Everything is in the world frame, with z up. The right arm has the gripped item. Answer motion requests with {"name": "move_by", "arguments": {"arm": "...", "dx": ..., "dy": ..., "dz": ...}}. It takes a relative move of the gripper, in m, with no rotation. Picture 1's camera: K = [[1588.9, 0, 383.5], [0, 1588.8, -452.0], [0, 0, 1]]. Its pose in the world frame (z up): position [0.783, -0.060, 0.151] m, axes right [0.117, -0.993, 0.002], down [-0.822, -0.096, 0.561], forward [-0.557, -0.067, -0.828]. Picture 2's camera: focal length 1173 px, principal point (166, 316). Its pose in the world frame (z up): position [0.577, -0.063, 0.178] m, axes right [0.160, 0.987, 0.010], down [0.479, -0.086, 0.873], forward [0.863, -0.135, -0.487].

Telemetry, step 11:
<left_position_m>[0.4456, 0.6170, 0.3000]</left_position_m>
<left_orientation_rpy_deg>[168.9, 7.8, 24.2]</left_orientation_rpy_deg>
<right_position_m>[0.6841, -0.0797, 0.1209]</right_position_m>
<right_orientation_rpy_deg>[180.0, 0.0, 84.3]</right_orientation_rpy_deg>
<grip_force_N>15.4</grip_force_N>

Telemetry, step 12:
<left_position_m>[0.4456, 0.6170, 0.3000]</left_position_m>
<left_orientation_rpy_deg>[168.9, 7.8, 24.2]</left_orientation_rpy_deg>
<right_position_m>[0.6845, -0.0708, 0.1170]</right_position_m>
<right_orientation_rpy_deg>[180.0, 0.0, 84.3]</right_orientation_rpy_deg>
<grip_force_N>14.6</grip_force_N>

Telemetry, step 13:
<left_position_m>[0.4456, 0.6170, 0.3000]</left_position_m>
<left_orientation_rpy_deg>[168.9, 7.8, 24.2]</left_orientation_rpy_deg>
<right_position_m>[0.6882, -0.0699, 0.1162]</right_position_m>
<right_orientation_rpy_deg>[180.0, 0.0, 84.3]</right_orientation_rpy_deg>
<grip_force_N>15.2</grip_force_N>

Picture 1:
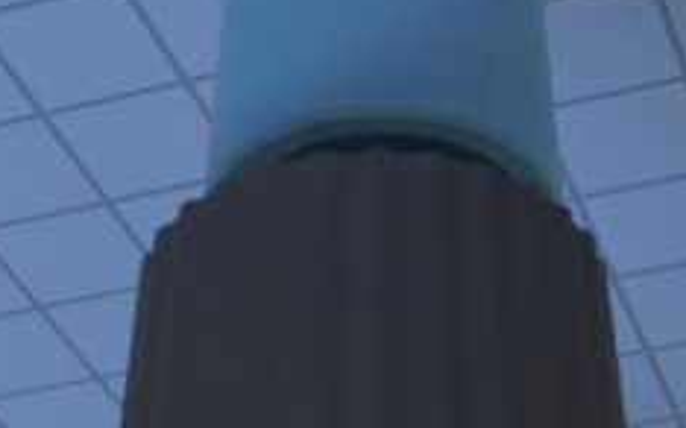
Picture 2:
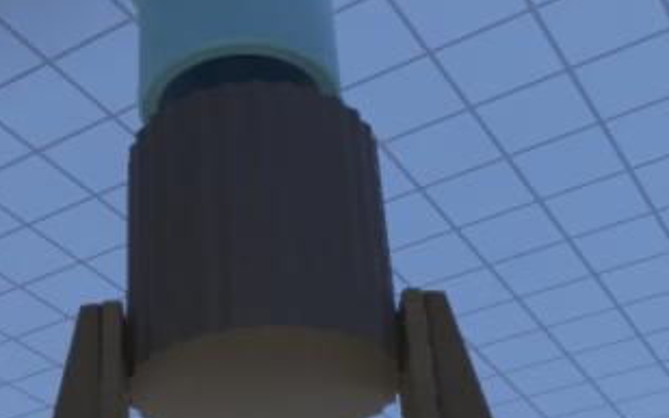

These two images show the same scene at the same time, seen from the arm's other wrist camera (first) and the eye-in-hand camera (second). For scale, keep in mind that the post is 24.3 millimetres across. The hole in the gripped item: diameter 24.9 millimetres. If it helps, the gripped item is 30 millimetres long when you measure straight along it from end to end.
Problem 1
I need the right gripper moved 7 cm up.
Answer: {"name": "move_by", "arguments": {"arm": "right", "dx": 0.0000, "dy": 0.0000, "dz": 0.0700}}
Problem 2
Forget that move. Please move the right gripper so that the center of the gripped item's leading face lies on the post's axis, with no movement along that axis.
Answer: {"name": "move_by", "arguments": {"arm": "right", "dx": -0.0022, "dy": -0.0009, "dz": 0.0000}}
